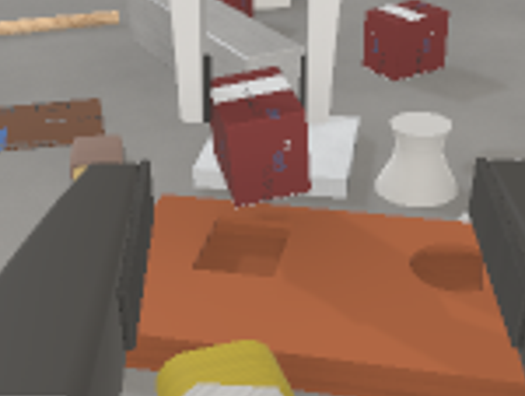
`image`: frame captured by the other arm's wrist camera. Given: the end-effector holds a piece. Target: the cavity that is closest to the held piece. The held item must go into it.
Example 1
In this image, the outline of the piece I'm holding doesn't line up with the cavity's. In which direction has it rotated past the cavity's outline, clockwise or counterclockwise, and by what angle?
Counterclockwise, 26°.
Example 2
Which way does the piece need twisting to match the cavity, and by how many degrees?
Clockwise, 26°
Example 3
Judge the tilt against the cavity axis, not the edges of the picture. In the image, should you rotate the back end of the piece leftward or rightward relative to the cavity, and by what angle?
Rightward, 4°
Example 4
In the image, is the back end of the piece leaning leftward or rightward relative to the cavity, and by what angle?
Leftward, 4°
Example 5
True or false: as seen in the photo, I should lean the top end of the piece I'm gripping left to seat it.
False
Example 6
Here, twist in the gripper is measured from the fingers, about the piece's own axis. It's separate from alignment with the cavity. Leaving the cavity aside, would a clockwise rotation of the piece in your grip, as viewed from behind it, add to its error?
No
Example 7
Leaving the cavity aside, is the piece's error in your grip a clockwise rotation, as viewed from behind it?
No
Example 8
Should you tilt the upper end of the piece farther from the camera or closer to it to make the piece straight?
farther
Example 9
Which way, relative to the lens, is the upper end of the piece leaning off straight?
Toward the lens
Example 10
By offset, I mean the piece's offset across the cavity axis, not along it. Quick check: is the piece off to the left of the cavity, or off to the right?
It's off to the right.
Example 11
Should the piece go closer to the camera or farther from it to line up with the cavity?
Closer
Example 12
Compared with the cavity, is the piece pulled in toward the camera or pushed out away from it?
Pushed out
